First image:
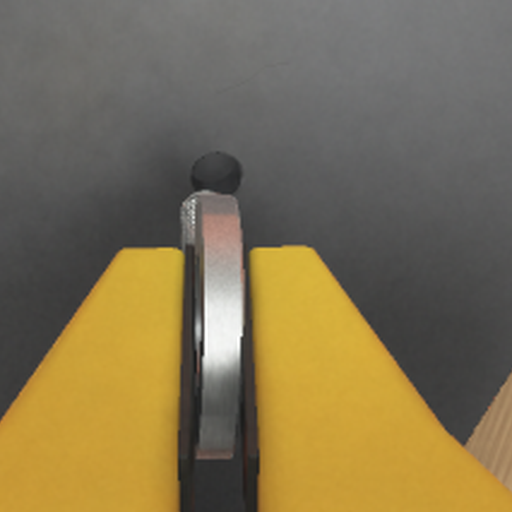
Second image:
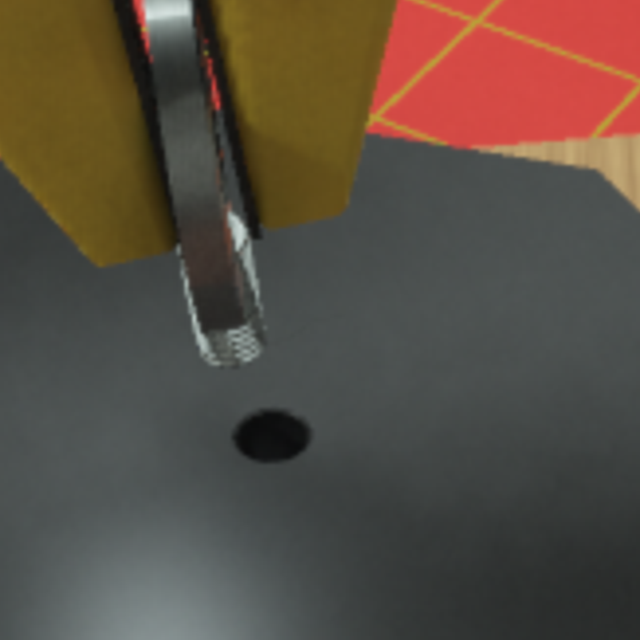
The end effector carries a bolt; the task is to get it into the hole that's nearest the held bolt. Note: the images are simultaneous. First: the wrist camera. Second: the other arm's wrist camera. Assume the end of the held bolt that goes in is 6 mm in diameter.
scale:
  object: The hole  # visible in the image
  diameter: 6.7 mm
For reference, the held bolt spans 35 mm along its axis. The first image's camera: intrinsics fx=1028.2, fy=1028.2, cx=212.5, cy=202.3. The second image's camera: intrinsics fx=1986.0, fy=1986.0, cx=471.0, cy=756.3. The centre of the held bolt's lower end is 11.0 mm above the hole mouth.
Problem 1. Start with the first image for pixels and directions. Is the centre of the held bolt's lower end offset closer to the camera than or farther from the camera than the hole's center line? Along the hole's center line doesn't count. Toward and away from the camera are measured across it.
closer
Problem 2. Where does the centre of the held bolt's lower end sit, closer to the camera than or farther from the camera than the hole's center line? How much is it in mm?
closer, 1.1 mm
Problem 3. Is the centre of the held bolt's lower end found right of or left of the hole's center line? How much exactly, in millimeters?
left, 2.6 mm
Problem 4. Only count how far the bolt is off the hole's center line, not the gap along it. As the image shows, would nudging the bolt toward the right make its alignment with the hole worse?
No
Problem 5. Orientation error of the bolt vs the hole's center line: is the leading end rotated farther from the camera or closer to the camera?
closer
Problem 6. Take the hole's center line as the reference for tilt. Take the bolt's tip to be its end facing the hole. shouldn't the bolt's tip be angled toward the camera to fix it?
no
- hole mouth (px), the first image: (217, 178)
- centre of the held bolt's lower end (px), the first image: (205, 210)
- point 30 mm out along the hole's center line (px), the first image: (251, 287)
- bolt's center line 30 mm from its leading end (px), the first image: (217, 376)
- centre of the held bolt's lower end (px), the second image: (232, 342)
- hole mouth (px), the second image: (272, 434)
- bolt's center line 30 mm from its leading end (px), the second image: (181, 74)
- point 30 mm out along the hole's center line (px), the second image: (250, 158)
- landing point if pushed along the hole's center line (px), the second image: (241, 435)
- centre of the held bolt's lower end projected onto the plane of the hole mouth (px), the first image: (195, 175)
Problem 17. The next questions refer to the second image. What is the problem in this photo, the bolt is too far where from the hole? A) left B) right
A
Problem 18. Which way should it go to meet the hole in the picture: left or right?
Right
